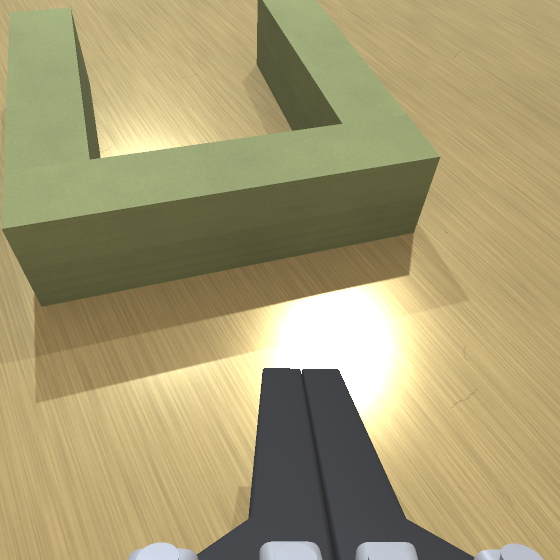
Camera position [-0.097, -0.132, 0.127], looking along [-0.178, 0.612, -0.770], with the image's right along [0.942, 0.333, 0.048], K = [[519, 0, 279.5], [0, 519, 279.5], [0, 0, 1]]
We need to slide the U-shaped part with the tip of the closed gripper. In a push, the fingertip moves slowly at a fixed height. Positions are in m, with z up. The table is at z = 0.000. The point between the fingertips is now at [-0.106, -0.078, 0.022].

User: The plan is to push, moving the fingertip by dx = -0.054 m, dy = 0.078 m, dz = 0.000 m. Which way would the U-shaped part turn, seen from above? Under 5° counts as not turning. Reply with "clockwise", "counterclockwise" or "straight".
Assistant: straight

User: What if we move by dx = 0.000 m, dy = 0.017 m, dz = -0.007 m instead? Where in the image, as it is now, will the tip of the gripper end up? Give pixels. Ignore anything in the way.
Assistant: [318, 348]
